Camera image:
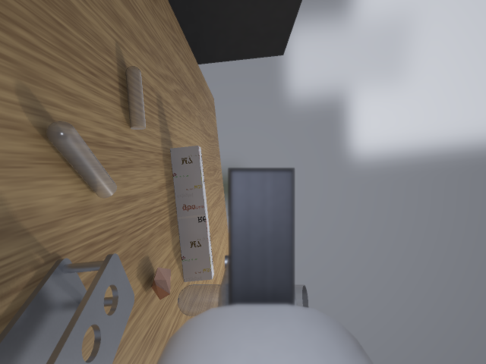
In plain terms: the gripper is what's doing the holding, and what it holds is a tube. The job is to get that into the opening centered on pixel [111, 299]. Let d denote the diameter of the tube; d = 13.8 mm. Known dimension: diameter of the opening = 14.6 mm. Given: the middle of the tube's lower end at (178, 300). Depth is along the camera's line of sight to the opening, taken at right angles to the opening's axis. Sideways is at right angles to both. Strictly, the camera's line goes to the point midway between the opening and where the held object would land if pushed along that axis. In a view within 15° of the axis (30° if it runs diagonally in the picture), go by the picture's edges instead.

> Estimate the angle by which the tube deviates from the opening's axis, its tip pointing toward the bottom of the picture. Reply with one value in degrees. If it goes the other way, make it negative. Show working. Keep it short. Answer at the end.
Tip at (178, 300)
50 mm back along its center line: (285, 300)
If it were straight, that would be at (284, 289)
The difference has a component of 10.7 px toward the bottom of the picture
At about 2.32 px/mm, that's 10.7 / 2.32 = 4.6 mm
Its rear end leans asin(4.6 / 50) = 5° that way, so its tip points toward the top of the picture
Final answer: -5
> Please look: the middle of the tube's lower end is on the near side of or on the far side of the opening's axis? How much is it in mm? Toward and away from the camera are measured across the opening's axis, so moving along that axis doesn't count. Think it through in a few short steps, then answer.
Tip at (178, 300), opening at (111, 299)
Gap along the axis ≈ 36.6 mm
Pushed straight in, it lands at (101, 307)
Its miss has a component of 9.6 px to the near side
Scale that way ≈ 1.05 px/mm
Offset = 9.6 / 1.05 = 9.1 mm
Final answer: 9.1 mm to the near side
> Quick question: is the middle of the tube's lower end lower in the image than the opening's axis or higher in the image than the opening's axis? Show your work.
Tip at (178, 300), opening at (111, 299)
Gap along the axis ≈ 36.6 mm
Pushed straight in, it lands at (101, 307)
Its miss has a component of 6.8 px toward the bottom of the picture
Scale that way ≈ 2.23 px/mm
Offset = 6.8 / 2.23 = 3.0 mm
Final answer: lower
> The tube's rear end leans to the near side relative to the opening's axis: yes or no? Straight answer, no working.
no
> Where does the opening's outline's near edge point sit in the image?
(103, 300)
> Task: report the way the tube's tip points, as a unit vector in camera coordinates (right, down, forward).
[-1.00, 0.00, 0.01]
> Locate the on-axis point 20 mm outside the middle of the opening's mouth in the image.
(150, 296)
